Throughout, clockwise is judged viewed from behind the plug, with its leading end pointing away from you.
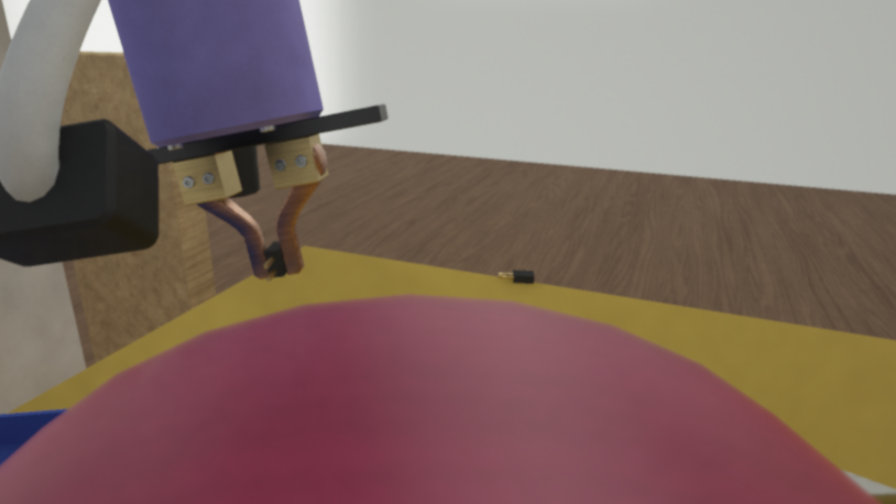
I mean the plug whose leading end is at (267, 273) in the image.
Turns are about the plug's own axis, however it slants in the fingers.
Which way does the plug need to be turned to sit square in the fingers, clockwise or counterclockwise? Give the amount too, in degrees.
5° clockwise
